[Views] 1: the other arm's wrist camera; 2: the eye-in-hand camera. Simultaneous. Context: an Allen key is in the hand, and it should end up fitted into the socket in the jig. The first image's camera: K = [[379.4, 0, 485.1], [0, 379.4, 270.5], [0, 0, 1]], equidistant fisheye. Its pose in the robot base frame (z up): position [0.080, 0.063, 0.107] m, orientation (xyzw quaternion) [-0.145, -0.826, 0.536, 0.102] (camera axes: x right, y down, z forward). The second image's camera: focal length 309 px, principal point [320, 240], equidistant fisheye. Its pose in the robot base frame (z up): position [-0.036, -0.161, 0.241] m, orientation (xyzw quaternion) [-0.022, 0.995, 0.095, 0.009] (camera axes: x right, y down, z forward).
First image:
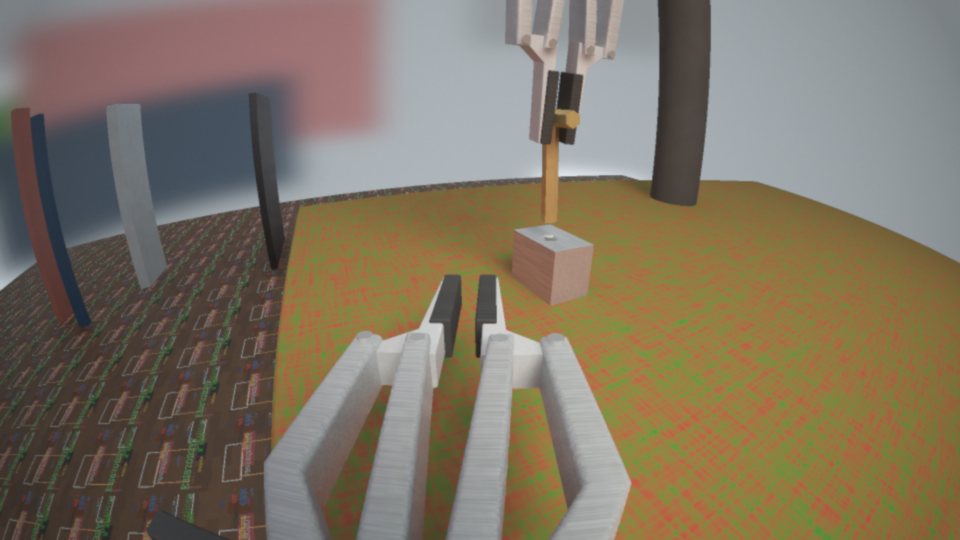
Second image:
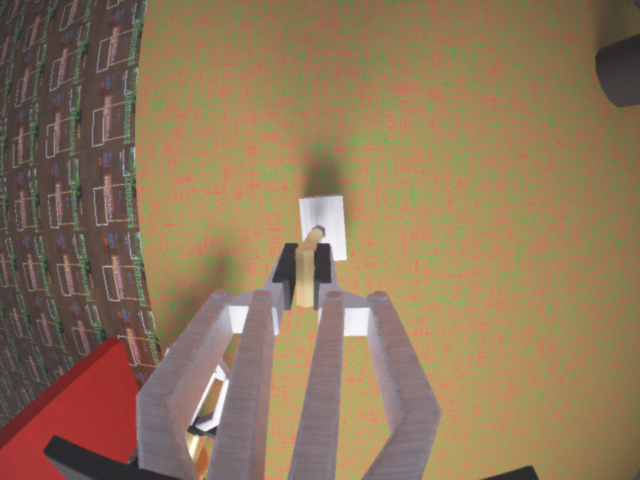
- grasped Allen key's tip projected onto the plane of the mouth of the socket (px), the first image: [547, 238]
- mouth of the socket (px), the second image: [318, 232]
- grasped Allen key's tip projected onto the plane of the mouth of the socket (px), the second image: [316, 232]
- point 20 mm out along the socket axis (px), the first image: [551, 206]
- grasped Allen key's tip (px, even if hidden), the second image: [316, 235]
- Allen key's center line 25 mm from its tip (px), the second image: [312, 242]
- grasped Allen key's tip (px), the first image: [548, 221]
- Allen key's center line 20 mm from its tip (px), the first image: [549, 189]
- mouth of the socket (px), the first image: [549, 238]
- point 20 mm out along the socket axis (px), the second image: [317, 237]
